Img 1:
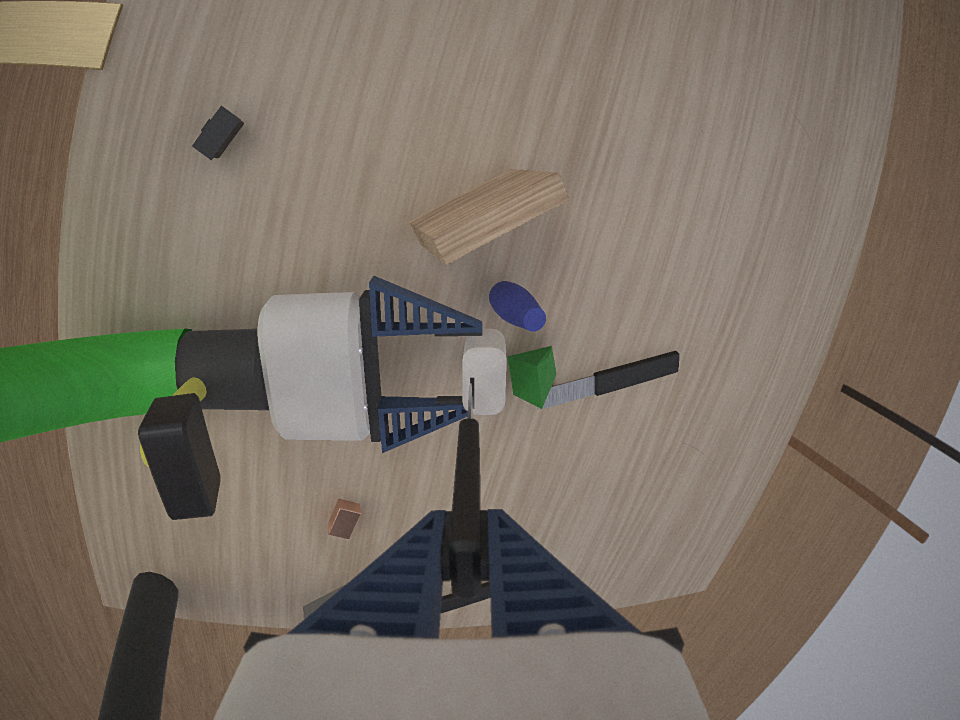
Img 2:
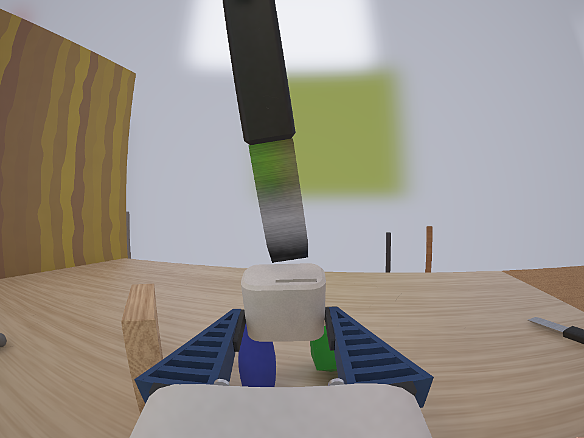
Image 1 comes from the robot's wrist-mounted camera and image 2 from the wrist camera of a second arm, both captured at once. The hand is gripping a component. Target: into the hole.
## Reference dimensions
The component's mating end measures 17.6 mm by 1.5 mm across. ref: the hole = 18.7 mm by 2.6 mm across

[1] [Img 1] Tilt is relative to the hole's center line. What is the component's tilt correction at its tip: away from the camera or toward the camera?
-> The tip needs 7° toward the camera.

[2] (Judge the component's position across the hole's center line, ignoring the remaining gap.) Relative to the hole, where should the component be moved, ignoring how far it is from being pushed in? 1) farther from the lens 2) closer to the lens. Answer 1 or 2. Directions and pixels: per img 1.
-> 1

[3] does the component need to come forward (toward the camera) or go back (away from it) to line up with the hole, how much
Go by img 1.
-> back, 2.3 mm

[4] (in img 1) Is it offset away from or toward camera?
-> Toward
